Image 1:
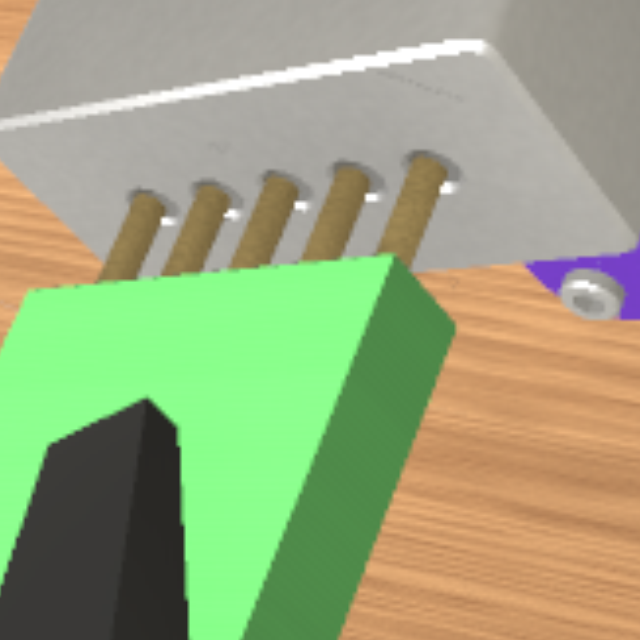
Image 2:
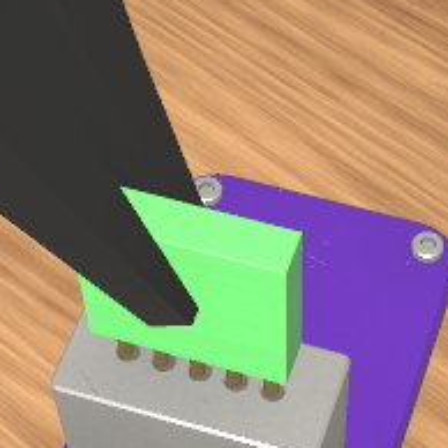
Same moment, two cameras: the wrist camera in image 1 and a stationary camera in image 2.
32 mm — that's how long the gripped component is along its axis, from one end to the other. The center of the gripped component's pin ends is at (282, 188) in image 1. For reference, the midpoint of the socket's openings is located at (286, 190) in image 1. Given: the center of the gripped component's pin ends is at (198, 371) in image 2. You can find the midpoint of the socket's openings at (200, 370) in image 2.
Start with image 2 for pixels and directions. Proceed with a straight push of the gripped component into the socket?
Yes. It's lined up and straight, so slide it straight in.
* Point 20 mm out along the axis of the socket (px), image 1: (154, 499)
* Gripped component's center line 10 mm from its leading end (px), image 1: (218, 338)
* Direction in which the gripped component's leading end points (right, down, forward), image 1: [0.34, -0.87, 0.37]
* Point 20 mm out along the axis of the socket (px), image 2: (191, 283)
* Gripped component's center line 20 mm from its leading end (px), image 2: (189, 285)
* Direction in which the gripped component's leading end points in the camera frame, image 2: [0.02, 0.46, 0.89]
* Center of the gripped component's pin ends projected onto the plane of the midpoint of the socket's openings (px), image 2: (198, 372)
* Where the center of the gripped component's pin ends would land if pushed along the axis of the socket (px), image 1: (283, 185)

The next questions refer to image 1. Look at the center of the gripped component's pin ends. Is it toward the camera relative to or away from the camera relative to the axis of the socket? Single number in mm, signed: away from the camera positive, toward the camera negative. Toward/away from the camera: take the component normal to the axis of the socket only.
0

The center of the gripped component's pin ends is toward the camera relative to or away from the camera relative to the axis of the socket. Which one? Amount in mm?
0 mm
